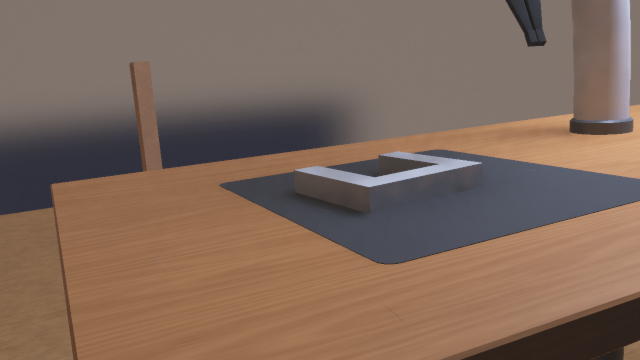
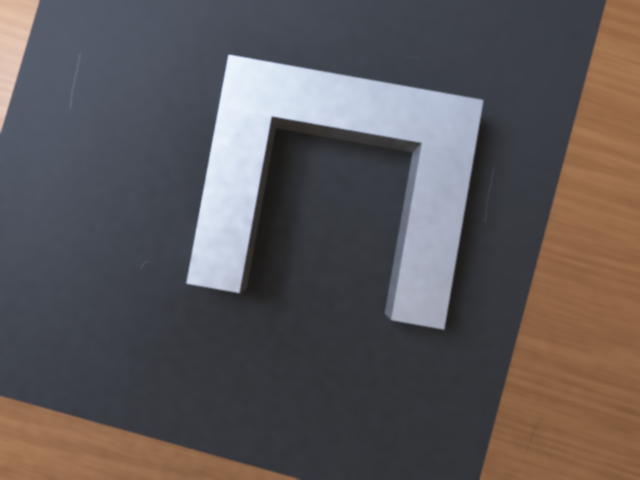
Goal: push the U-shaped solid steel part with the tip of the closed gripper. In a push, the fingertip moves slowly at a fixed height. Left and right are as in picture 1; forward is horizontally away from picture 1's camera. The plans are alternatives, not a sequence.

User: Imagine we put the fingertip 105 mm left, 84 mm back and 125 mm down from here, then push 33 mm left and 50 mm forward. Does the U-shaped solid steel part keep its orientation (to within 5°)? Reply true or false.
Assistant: true

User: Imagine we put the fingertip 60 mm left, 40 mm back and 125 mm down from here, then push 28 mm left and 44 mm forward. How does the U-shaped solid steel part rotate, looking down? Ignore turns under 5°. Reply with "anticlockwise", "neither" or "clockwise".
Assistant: anticlockwise

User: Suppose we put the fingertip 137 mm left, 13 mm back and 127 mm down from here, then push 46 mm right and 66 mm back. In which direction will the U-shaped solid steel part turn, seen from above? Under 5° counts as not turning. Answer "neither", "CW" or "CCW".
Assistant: CW

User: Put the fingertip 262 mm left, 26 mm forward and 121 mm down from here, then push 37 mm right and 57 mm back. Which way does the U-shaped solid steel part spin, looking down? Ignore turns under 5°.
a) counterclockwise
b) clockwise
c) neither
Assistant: a

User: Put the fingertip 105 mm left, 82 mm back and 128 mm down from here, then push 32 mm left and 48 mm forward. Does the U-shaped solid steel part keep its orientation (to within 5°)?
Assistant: Yes

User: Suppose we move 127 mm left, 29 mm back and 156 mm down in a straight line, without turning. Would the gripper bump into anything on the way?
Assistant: Yes

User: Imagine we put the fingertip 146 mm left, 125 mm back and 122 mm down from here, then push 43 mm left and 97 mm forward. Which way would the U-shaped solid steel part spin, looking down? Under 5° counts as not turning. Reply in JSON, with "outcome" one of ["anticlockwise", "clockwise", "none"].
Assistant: {"outcome": "clockwise"}

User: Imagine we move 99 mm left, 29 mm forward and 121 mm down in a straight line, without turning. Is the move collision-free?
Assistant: No

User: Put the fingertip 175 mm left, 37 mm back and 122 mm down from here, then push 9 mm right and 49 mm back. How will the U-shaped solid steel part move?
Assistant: It slides, and turns counterclockwise by about 10° (seen from above).

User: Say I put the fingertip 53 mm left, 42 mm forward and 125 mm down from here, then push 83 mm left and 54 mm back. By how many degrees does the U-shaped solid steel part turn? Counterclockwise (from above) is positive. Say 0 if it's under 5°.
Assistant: 0
